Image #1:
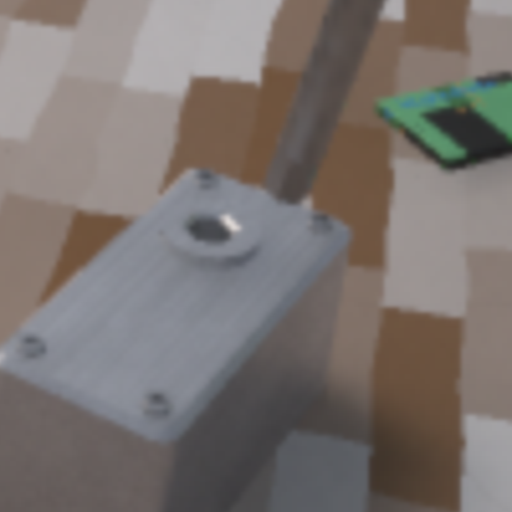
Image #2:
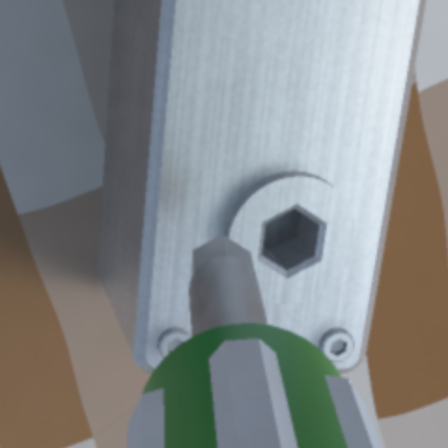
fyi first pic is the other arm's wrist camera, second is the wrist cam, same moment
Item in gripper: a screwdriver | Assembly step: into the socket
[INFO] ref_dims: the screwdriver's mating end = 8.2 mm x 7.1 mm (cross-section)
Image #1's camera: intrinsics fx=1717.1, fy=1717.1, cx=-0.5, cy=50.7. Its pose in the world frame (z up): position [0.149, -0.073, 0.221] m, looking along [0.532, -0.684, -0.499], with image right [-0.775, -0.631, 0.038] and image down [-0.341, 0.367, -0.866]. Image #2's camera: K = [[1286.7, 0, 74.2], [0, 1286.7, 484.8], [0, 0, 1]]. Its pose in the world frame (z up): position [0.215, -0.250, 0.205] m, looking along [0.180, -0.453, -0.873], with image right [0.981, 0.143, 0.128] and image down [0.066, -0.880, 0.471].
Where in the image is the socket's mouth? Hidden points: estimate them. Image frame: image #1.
(210, 227)
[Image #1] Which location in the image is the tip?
(285, 191)
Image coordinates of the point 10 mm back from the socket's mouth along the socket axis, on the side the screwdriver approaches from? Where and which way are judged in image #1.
(216, 181)
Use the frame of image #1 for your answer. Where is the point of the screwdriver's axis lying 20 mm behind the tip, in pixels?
(318, 102)
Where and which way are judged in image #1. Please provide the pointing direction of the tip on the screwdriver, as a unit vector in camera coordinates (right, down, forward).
[-0.18, 0.78, 0.60]
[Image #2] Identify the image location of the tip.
(220, 265)
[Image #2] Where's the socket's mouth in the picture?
(292, 241)
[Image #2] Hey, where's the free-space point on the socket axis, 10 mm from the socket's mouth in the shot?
(313, 265)
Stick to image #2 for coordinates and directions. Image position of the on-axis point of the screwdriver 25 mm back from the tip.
(229, 332)
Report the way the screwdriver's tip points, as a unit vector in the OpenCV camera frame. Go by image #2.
[0.06, -0.44, 0.90]
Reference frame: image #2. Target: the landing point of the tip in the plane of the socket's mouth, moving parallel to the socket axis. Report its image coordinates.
(196, 232)
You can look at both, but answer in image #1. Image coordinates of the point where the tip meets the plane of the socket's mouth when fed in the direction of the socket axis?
(275, 257)
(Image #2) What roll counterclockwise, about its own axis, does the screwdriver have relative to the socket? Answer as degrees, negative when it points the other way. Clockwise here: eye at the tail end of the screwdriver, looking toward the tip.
2
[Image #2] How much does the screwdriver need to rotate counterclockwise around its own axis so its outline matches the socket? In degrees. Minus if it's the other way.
-2
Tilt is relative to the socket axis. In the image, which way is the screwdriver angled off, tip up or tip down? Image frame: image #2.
Tip down
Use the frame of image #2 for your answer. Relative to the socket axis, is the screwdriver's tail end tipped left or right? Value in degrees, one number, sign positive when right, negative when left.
-11
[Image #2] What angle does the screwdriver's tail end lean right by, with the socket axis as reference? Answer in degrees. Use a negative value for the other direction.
-11
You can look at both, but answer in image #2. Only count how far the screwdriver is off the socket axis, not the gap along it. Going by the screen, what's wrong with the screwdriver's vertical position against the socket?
It's high
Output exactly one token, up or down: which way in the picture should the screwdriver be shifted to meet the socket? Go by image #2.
down
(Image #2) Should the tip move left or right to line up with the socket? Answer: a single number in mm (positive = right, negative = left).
13.4
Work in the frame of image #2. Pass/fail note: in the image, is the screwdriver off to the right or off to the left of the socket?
Off to the left
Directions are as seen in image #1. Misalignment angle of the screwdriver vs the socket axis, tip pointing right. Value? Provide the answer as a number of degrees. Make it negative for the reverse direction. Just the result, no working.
-9
